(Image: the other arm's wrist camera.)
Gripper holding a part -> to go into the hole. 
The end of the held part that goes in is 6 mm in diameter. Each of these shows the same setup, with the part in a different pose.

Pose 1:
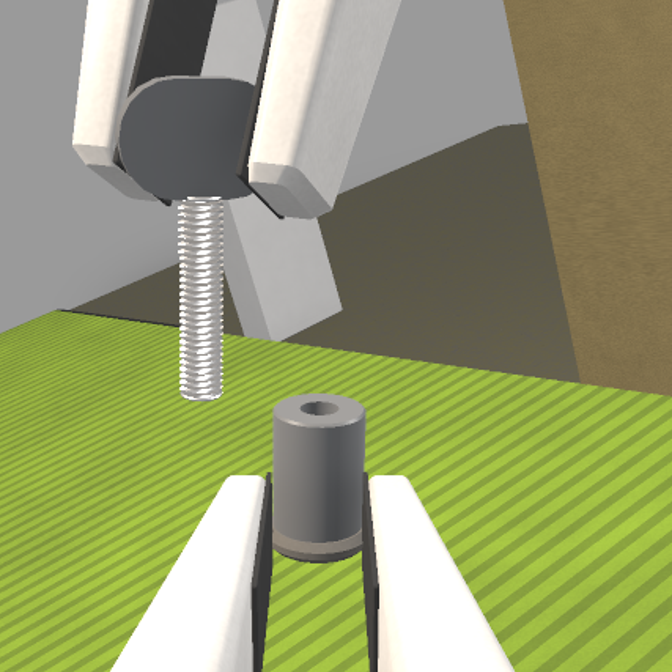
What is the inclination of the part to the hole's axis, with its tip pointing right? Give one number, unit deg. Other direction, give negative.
-2

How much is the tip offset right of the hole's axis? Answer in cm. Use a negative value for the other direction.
-1.8

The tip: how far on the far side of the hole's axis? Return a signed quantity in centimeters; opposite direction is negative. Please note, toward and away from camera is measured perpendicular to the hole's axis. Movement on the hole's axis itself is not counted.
-2.2

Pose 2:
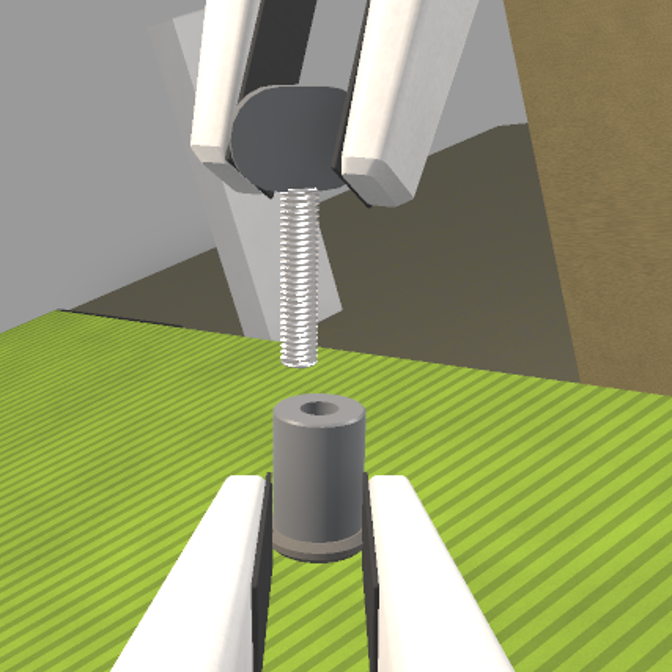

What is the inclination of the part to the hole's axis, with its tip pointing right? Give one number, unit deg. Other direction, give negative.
0

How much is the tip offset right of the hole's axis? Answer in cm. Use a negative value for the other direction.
-0.3

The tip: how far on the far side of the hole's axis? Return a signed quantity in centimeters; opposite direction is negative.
0.0

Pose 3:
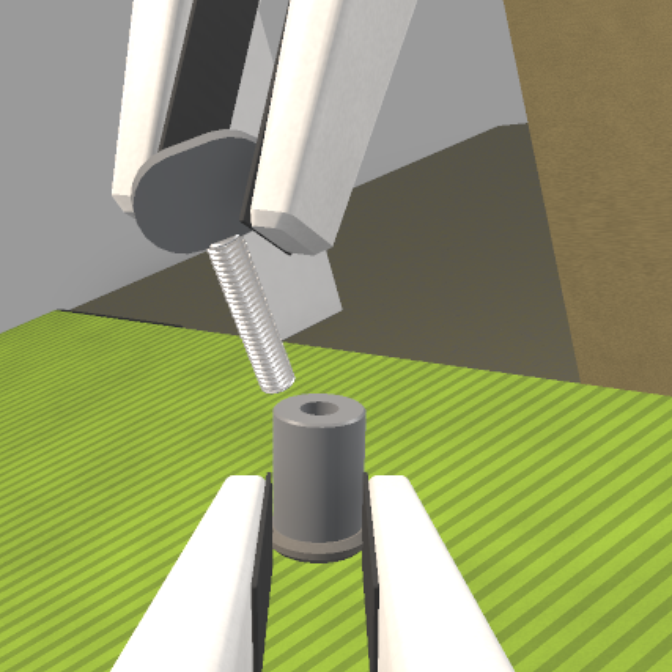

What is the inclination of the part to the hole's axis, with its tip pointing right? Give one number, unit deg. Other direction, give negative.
+17

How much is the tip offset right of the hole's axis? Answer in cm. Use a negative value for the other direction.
-0.7

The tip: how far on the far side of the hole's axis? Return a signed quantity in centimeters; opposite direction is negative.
+0.1

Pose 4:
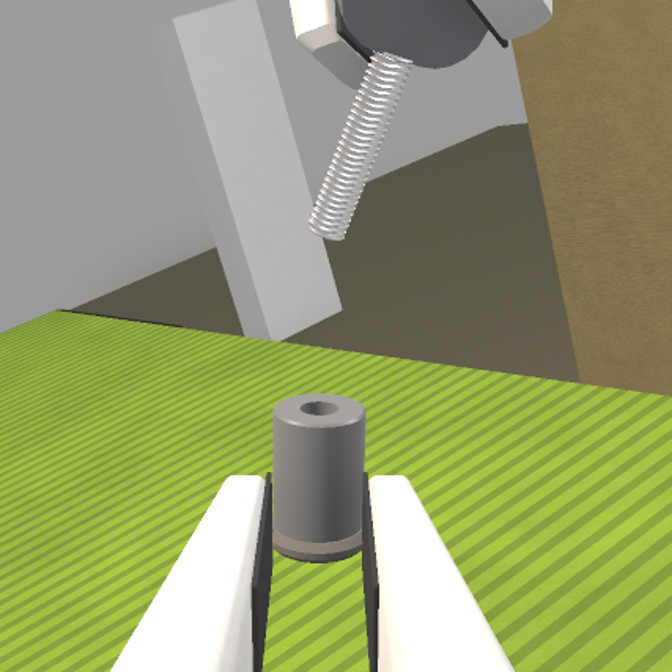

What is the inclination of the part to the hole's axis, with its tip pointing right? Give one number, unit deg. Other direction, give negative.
-20

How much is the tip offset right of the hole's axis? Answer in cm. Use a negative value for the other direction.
+0.1

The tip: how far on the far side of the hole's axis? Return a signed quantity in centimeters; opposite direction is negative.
-0.3

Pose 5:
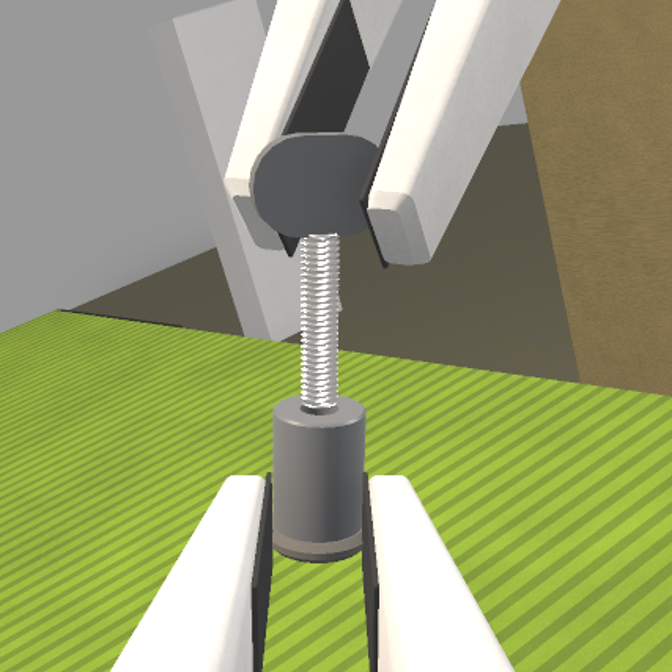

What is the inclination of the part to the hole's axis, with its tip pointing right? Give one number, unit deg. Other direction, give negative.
0

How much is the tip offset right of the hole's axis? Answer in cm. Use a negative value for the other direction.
0.0

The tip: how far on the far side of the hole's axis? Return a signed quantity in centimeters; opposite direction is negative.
0.0

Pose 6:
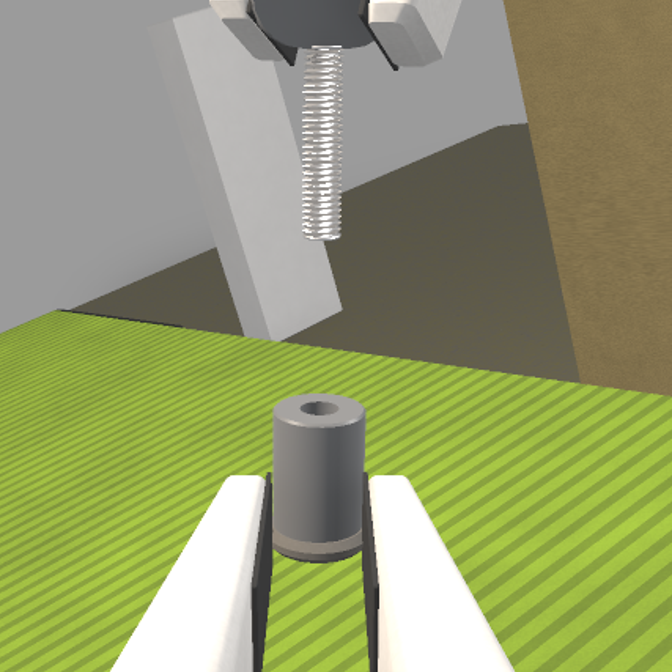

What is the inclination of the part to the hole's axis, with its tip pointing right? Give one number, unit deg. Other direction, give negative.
0

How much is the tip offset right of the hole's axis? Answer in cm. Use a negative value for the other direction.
0.0

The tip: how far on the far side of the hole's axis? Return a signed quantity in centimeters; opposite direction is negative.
0.0

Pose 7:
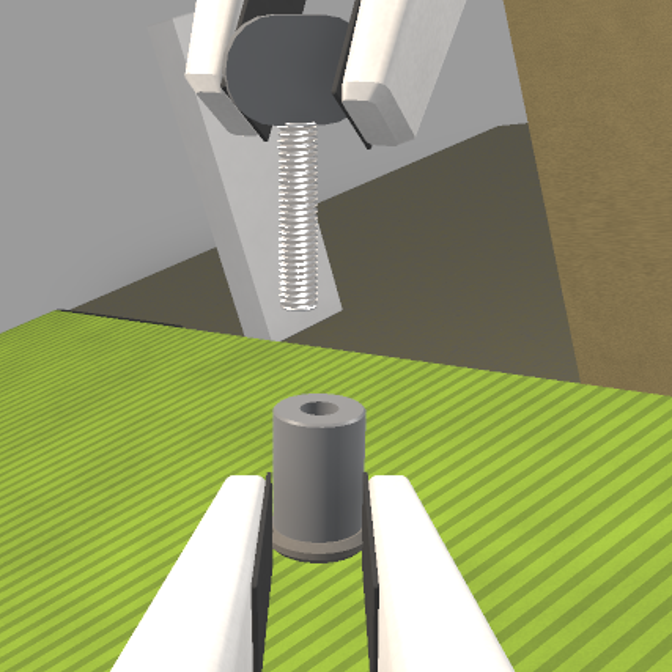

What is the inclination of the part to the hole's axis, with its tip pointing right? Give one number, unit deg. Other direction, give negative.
0

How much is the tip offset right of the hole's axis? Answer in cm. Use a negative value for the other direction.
-0.3

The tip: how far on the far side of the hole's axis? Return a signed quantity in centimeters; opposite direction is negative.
-0.2

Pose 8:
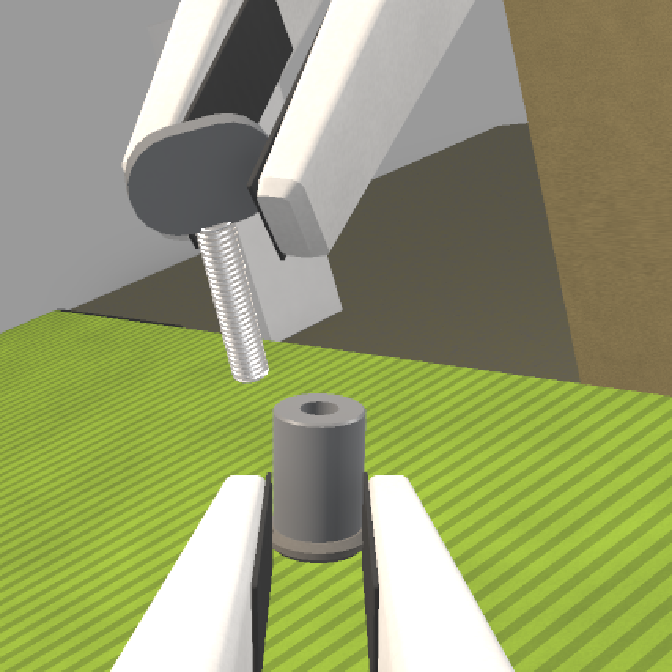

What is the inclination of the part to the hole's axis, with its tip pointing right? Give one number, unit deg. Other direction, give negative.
+10

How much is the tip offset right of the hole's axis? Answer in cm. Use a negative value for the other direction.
-1.1

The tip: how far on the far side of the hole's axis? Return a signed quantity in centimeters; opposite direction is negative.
0.0
